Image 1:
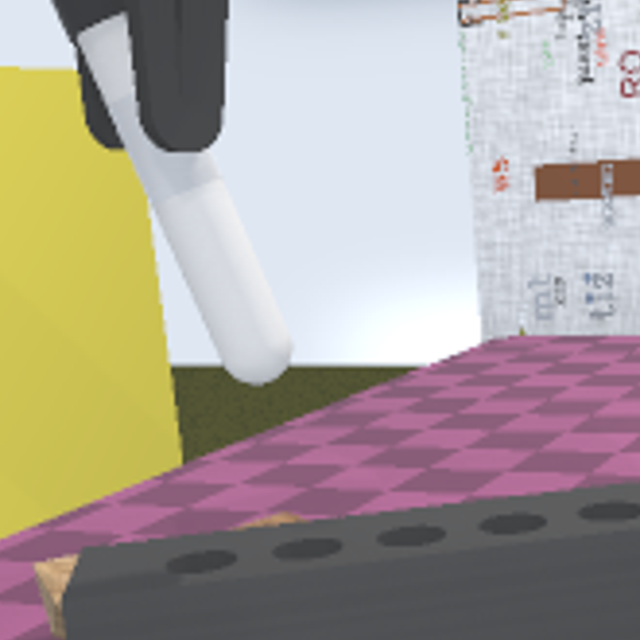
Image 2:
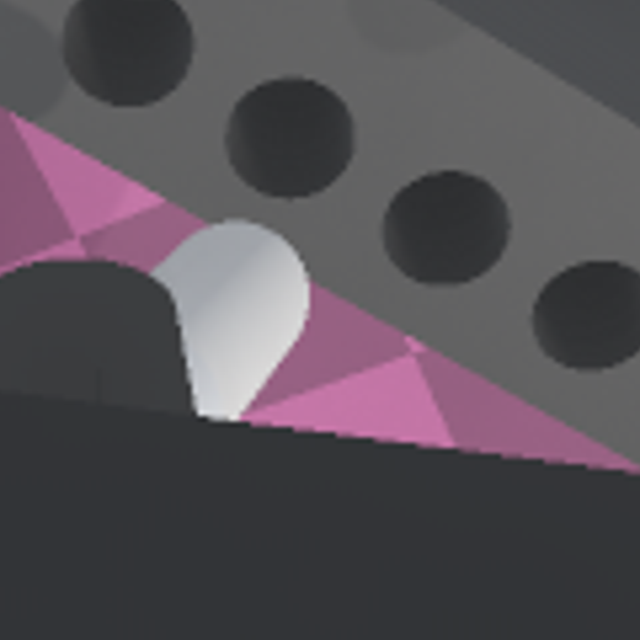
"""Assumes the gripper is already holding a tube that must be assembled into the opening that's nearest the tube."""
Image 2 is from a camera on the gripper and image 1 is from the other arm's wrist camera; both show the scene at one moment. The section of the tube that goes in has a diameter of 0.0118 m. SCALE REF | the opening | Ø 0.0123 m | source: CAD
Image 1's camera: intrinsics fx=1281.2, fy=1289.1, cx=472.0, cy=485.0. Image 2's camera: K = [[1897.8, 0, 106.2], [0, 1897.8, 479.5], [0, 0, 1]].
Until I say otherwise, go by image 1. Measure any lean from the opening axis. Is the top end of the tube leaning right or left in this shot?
Left.

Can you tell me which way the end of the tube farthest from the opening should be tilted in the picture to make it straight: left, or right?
Right

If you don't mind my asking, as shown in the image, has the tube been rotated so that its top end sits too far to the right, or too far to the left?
Its top end sits 17° too far to the left.

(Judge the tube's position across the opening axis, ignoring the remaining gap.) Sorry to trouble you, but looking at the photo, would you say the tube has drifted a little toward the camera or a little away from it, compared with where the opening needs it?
toward

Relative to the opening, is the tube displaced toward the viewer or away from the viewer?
Toward the viewer

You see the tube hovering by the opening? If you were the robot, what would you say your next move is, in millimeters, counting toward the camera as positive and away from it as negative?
-1.0 mm

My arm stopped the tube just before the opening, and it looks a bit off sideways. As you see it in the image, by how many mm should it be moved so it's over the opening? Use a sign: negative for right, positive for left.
-3.1 mm

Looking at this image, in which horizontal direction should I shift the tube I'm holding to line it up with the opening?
To the right.
